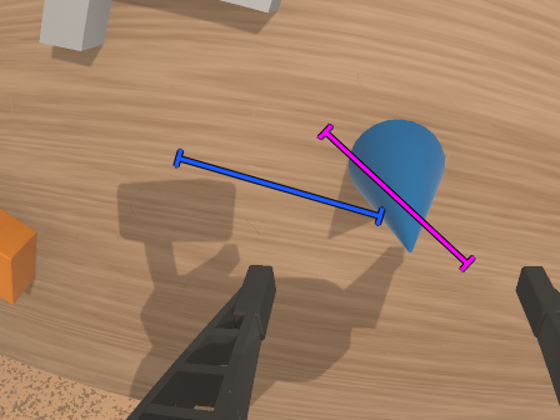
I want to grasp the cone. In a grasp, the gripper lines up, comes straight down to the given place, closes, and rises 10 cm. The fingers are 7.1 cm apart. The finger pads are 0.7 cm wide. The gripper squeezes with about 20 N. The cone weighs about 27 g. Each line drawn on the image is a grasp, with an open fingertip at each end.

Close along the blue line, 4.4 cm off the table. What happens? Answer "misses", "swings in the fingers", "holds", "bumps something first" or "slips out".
bumps something first
